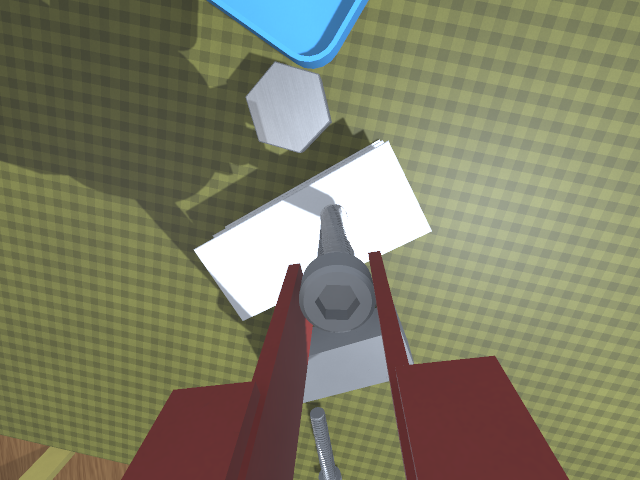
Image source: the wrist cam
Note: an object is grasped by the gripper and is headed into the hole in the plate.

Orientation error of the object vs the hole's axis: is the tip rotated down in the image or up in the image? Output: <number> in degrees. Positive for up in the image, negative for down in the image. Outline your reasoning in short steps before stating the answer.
Tip at [334, 217]
50 mm back along its center line: [336, 261]
If it were straight, that would be at [326, 255]
The difference has a component of 5.1 px down in the image
At about 3.03 px/mm, that's 5.1 / 3.03 = 1.7 mm
Its tail end leans asin(1.7 / 50) = 2° that way, so its tip points up in the image
Final answer: 2
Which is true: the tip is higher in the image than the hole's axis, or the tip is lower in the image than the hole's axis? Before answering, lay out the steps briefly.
Tip at [334, 217], hole at [333, 217]
Gap along the axis ≈ 11.8 mm
Pushed straight in, it lands at [335, 211]
Its miss has a component of 5.8 px up in the image
Scale that way ≈ 1.99 px/mm
Offset = 5.8 / 1.99 = 2.9 mm
Final answer: Higher
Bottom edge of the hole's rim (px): [333, 230]
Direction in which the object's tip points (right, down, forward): [0.03, -0.34, 0.94]
